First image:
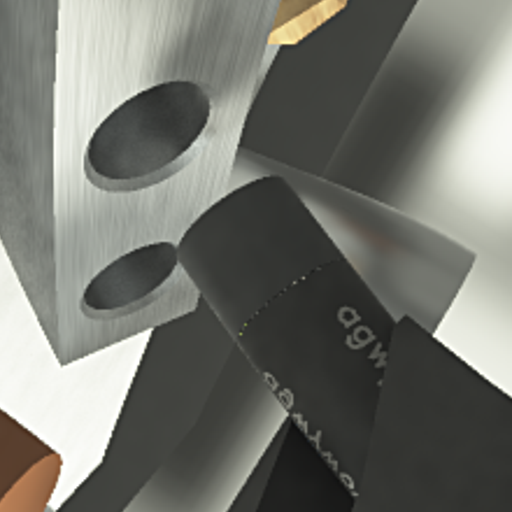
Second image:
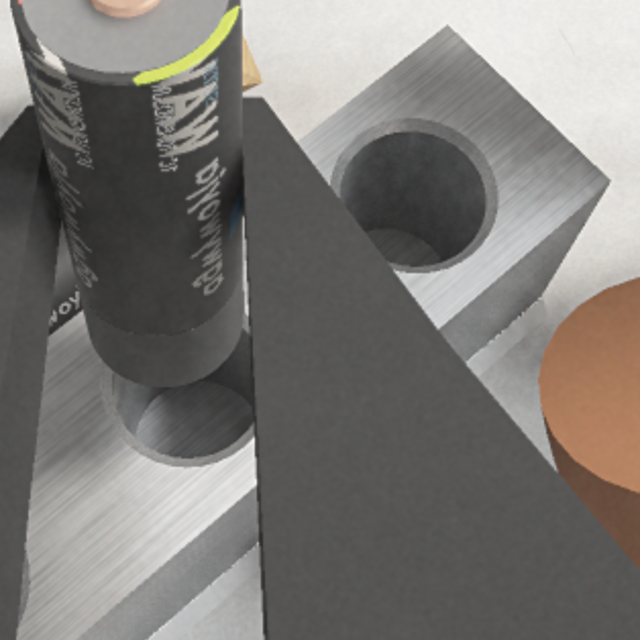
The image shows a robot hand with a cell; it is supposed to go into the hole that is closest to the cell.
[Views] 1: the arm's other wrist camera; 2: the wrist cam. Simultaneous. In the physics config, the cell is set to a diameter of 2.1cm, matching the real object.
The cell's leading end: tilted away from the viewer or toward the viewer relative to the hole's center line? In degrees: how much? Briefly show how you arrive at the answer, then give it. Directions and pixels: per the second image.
Leading end at [165, 314]
50 mm back along its center line: [140, 108]
If it were straight, that would be at [136, 165]
The difference has a component of 57.0 px away from the viewer
At about 8.93 px/mm, that's 57.0 / 8.93 = 6.4 mm
Its back end leans asin(6.4 / 50) = 7° that way, so its leading end points toward the viewer
Answer: toward, 7 degrees
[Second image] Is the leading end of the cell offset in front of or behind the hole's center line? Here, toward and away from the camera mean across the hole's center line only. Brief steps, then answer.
The second image: leading end at [165, 314], hole at [188, 378]
The first image: leading end at [231, 219], hole at [154, 138]
Let g be the gap along the axis, d the offset away from the second image's camera, and s the offset to the right in the second image
s ≈ -1.5 mm
In the second image it looks 8.8 mm out along the axis: 0.26 g + 0.97 d + 0.01 s = 8.8
In the first image it looks 16.9 mm out along the axis: 0.83 g + 0.46 d + 0.32 s = 16.9
Solving: g = 18.7 mm, d = 4.1 mm
Answer: behind
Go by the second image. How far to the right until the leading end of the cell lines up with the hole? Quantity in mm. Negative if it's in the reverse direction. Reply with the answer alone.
1.5
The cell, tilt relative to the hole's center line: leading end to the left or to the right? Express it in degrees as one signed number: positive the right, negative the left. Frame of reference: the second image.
-2
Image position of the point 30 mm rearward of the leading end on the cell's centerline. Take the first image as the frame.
[347, 374]
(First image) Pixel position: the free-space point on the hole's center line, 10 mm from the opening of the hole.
[181, 183]
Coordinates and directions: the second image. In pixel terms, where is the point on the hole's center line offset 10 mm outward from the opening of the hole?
[185, 359]
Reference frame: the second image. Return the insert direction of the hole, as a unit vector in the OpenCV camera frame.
[0.03, 0.41, 0.91]
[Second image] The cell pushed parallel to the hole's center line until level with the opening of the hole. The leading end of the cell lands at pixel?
[172, 353]
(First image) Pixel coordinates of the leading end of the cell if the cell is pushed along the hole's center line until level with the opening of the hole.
[177, 134]
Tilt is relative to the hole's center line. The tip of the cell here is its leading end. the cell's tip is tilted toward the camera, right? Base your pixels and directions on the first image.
yes
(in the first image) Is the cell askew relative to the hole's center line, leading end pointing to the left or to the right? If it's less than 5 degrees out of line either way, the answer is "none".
none
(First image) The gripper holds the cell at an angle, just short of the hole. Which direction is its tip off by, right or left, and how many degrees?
Left, 3 degrees
